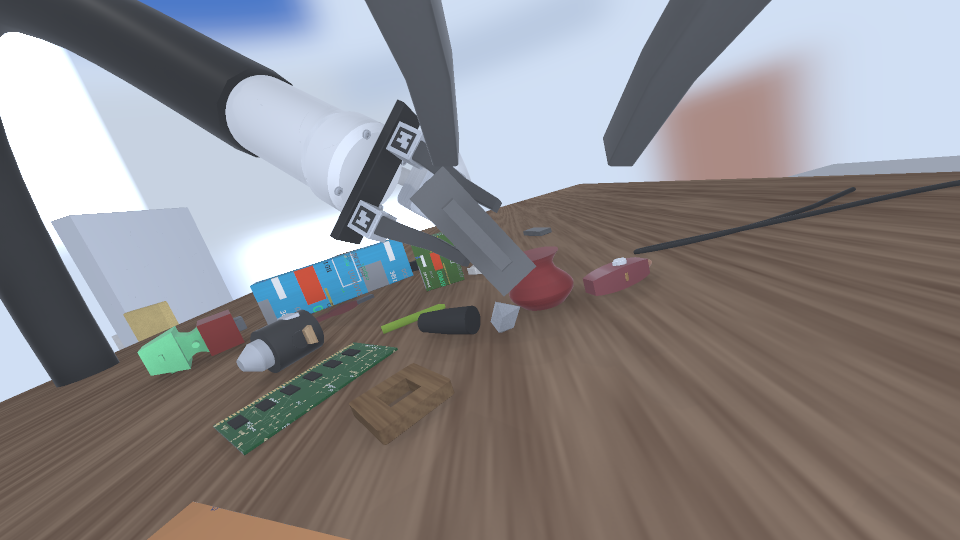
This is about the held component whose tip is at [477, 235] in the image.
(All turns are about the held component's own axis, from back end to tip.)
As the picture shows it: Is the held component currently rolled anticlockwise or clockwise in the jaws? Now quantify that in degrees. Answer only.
Clockwise, 18 degrees
